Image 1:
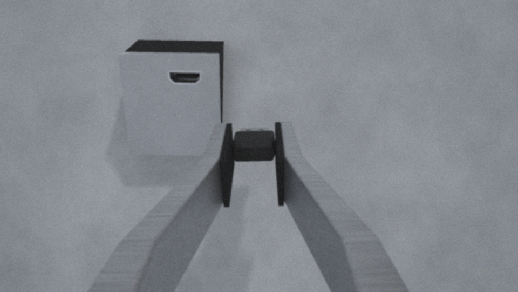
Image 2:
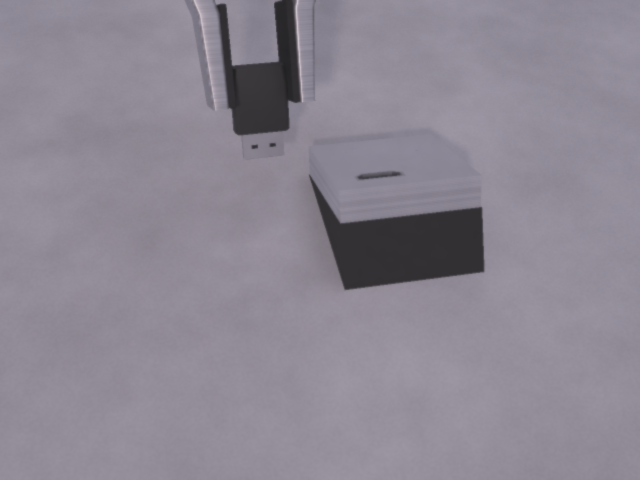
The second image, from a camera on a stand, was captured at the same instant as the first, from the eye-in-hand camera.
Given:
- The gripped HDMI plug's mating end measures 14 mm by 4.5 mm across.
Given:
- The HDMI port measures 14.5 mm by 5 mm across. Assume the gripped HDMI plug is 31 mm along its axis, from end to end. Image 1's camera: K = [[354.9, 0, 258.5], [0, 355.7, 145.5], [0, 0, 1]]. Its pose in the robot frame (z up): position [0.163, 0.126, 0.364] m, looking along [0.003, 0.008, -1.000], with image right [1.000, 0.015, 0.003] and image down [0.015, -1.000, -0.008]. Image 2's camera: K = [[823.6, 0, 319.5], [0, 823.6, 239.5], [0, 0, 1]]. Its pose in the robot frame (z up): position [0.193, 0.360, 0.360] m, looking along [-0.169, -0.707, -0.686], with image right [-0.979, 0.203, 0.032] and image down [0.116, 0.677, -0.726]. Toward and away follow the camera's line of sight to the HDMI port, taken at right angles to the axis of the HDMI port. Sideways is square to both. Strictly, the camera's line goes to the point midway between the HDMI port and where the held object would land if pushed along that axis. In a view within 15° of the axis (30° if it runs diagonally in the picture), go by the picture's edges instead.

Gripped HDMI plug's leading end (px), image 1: (255, 131)
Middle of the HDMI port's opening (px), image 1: (184, 77)
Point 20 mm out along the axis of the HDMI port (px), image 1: (175, 85)
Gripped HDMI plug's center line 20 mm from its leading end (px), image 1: (254, 145)
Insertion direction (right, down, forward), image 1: [0.00, -0.35, 0.94]
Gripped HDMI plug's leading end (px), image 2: (263, 156)
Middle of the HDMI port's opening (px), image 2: (379, 175)
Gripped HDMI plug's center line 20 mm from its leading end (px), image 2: (259, 98)
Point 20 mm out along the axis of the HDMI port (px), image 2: (378, 114)
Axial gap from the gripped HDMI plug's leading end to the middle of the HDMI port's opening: 2.4 mm
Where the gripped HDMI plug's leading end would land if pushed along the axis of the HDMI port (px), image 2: (263, 162)
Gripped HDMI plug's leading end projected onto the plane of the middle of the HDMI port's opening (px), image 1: (255, 130)
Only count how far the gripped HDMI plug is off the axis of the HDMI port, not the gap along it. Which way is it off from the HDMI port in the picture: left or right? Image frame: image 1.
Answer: Right
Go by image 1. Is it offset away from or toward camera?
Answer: Away
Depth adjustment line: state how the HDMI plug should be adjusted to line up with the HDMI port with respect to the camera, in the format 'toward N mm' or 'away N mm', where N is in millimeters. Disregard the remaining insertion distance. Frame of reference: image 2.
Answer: toward 19.3 mm
